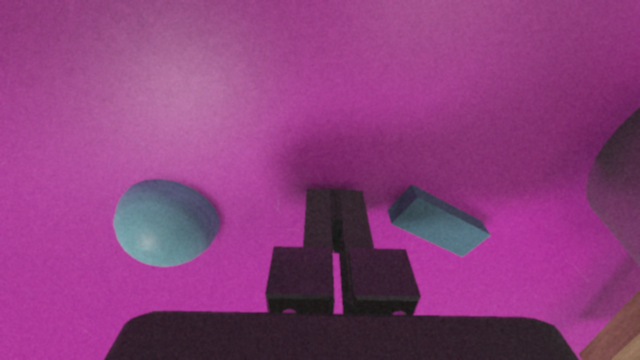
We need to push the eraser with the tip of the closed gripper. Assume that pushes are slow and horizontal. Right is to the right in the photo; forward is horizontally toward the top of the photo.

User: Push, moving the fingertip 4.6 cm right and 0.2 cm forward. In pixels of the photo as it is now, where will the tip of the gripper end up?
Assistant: [418, 203]

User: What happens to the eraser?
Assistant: It slides, and turns clockwise by about 10° (seen from above).
